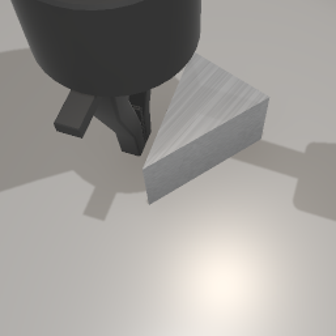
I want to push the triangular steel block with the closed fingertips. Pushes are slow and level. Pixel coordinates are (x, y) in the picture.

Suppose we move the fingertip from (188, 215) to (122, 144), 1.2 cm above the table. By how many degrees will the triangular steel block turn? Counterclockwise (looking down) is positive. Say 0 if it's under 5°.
-51
